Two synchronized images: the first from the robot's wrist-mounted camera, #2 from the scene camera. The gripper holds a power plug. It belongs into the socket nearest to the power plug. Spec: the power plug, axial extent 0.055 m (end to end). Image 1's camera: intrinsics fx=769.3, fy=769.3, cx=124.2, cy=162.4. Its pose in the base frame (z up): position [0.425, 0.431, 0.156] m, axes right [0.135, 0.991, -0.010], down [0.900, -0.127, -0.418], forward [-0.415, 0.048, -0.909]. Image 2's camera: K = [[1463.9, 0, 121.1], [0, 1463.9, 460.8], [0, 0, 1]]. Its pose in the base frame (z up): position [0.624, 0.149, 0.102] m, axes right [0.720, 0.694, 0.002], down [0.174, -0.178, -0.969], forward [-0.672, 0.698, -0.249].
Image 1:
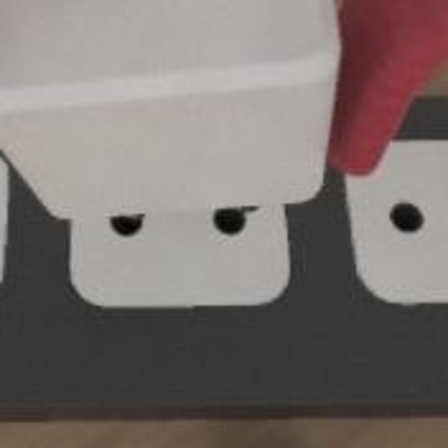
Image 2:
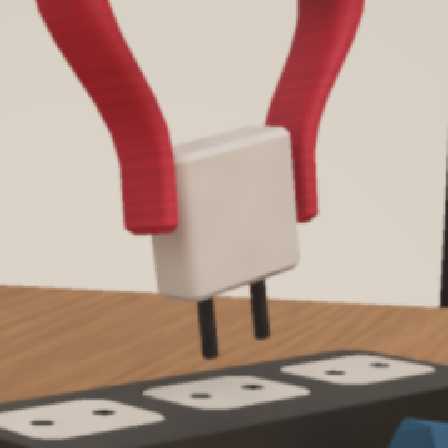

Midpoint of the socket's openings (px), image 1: [178, 220]
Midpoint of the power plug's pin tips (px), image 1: [191, 205]
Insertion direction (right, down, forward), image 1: [0.01, 0.42, 0.91]
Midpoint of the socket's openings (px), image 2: [226, 391]
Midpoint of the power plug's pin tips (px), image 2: [236, 347]
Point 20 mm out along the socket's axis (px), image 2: [228, 317]
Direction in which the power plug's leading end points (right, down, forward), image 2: [0.12, 0.93, 0.36]
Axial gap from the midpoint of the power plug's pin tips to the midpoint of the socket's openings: 12.0 mm
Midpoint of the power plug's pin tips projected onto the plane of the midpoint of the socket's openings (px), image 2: [235, 391]
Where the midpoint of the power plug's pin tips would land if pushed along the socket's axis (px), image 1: [187, 229]

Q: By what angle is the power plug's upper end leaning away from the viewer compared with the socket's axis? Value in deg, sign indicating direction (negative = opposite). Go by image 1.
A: -2.6

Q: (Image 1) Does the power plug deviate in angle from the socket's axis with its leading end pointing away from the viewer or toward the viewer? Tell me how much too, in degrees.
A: 2.6° away

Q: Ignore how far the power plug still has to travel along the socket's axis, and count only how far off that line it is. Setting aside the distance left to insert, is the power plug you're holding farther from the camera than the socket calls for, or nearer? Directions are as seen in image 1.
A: Nearer

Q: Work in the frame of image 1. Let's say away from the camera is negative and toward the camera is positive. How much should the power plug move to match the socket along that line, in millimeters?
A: -1.5 mm

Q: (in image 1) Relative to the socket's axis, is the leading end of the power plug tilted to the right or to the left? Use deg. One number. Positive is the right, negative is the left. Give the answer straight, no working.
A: 9.4

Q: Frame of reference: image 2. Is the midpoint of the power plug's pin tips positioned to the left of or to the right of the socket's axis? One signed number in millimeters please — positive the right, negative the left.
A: 2.4

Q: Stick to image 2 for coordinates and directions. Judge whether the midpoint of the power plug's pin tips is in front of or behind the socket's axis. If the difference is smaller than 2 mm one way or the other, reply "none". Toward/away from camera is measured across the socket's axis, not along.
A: none
